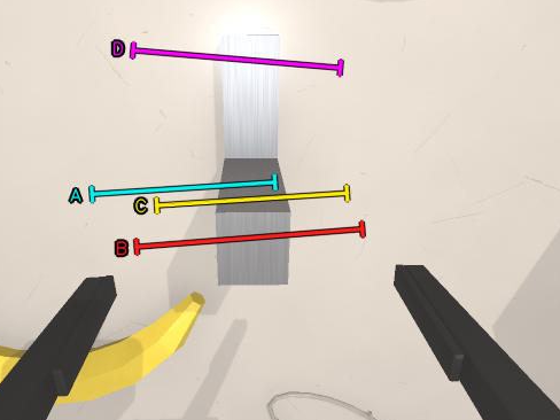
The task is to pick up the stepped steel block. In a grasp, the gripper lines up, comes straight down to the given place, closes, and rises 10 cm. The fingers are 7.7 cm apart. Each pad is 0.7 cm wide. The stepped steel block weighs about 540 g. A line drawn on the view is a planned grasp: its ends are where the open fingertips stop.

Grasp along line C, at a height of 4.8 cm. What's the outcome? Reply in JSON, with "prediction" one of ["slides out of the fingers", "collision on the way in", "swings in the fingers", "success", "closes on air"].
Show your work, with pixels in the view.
Open fingertips: (156, 205) and (347, 193)
Way in: clear.
The fingers overlap it by 2.2 cm from their tips.
Width at the pads: 2.6 cm
Once gripped, the pads press on it head-on.
Weight: about 540 g
Center of mass: (251, 182), 0.1 cm horizontally from the middle of where it's gripped
The pads can hold that.
Answer: {"prediction": "success"}
